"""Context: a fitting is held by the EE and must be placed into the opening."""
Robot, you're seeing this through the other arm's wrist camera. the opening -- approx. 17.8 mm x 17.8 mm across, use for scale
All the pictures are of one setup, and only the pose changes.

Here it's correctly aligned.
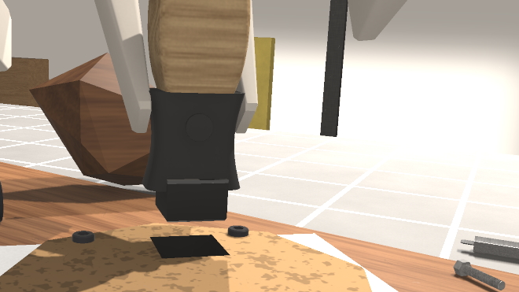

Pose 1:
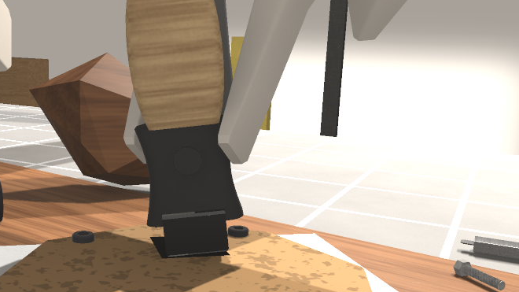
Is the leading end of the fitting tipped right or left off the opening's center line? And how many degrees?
8 deg right
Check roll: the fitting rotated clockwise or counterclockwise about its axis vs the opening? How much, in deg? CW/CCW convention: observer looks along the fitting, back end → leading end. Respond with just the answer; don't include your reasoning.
15 deg clockwise
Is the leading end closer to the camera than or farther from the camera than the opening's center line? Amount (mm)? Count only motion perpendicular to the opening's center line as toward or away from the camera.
2.4 mm closer
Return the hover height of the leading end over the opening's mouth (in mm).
1.4
